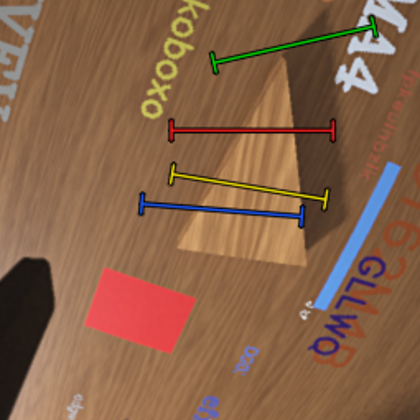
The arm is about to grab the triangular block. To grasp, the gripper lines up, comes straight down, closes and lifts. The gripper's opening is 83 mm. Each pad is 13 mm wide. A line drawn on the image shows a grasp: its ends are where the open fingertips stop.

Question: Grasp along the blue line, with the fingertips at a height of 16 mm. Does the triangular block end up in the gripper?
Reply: No.
